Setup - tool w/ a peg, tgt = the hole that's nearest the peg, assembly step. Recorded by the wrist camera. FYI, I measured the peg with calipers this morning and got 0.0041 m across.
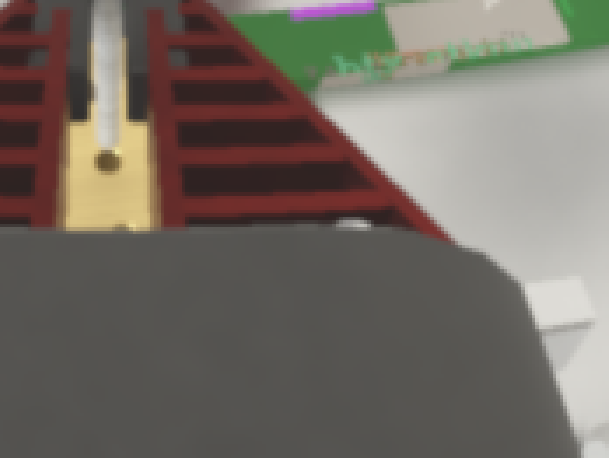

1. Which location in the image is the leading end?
[108, 138]

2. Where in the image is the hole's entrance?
[108, 160]

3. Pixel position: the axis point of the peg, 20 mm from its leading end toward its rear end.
[108, 75]

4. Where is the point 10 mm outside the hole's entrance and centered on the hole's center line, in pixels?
[108, 134]

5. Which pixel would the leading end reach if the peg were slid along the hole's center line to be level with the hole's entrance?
[108, 160]

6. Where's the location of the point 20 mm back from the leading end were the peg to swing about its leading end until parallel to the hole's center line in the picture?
[108, 75]

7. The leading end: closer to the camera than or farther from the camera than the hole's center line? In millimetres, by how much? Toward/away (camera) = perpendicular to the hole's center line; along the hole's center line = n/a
0.0 mm

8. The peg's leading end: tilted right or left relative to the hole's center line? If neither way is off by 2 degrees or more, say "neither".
neither
